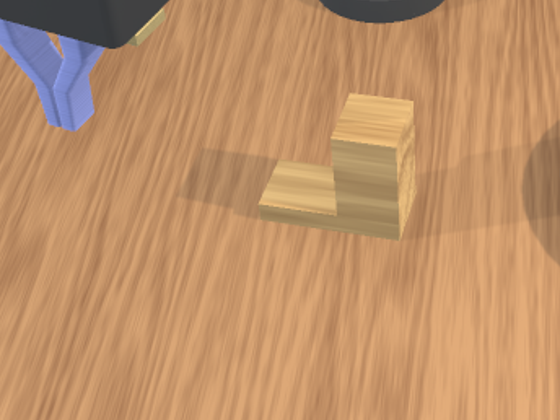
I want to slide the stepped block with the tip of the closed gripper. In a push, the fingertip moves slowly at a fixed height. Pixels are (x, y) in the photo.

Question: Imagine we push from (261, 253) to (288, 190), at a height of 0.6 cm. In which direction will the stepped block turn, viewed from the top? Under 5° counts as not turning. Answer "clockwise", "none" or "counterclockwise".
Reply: clockwise

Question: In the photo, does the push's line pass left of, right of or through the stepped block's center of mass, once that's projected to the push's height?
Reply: Left of it

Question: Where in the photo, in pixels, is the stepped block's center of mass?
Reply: (362, 172)

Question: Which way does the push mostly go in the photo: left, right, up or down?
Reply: up
